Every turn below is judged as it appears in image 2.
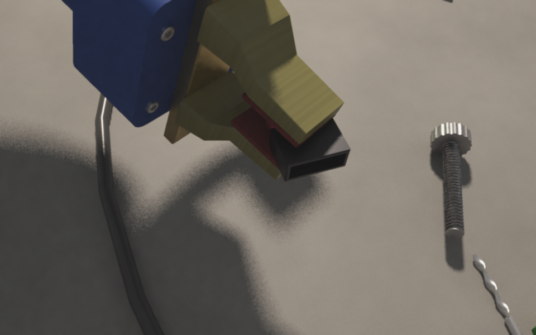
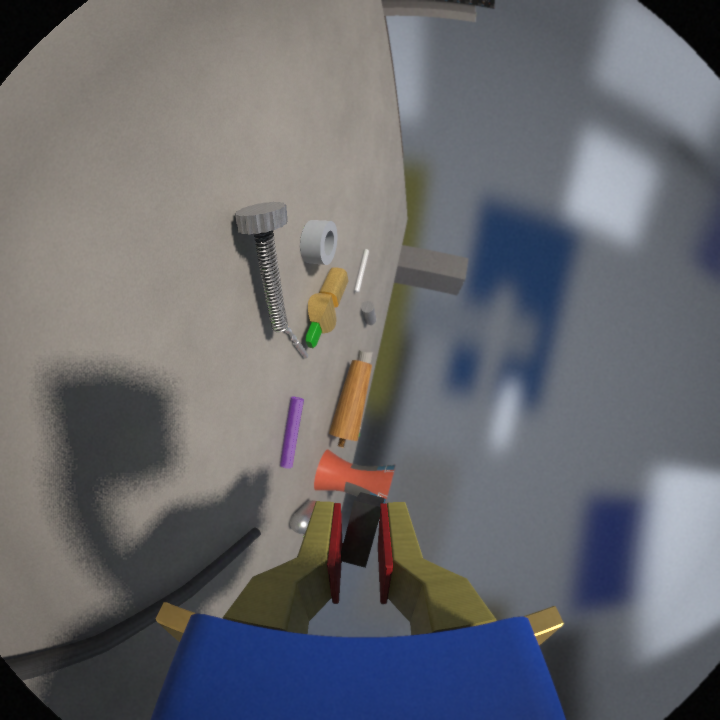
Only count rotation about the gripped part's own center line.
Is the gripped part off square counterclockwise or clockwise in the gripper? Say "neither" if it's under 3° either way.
Clockwise
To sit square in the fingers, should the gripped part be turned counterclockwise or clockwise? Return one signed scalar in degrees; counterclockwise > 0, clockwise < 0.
13
